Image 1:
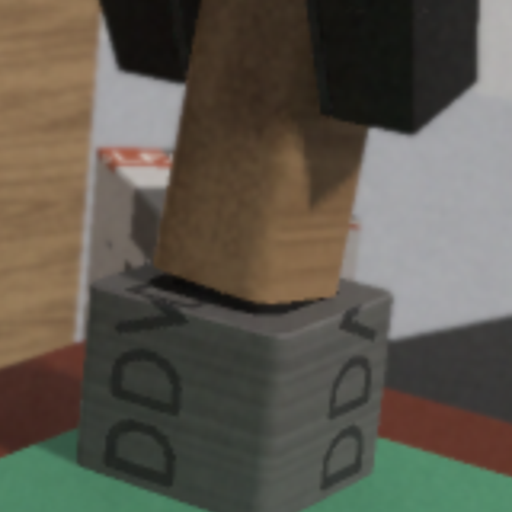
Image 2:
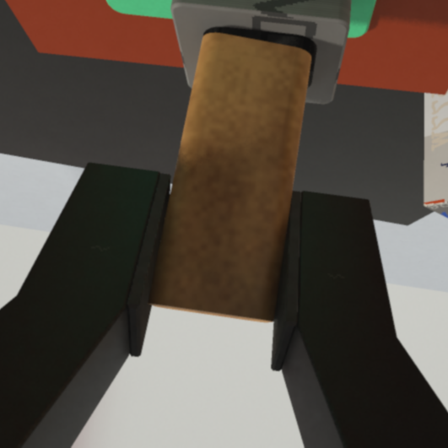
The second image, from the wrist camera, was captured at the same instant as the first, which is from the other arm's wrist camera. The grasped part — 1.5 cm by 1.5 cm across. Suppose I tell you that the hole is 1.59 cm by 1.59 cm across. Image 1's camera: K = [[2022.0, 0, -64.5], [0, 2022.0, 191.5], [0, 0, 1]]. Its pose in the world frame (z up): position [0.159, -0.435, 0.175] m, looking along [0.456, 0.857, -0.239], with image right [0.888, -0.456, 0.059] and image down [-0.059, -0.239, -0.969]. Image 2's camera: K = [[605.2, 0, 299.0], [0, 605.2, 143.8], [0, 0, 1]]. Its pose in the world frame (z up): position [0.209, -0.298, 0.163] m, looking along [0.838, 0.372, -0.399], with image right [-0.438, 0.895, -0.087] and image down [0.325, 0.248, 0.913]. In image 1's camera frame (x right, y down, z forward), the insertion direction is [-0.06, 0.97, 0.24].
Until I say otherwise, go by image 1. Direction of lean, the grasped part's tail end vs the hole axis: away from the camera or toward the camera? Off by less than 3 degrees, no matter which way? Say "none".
away
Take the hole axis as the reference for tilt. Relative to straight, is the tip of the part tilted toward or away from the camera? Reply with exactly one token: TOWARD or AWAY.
TOWARD
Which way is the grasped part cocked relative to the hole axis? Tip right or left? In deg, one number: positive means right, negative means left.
-5
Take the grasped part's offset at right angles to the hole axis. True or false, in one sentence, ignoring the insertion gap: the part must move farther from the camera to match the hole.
True, it must move farther from the camera.
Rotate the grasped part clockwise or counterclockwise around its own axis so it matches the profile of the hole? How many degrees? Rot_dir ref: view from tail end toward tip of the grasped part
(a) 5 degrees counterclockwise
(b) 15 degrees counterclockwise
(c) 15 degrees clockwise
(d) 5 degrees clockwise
a
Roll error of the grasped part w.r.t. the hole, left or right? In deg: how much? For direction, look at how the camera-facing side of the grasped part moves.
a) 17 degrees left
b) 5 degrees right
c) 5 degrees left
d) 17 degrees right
c
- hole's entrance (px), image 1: [243, 286]
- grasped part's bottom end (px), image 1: [244, 279]
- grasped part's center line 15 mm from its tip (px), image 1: [271, 136]
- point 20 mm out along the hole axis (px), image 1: [262, 96]
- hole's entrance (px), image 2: [260, 61]
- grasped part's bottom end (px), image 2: [254, 63]
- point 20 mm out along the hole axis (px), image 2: [243, 190]
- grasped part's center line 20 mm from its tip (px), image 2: [231, 198]
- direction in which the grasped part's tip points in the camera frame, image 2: [0.14, -0.94, 0.31]
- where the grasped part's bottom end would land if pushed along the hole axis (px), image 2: [255, 57]
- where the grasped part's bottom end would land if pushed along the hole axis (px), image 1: [243, 289]
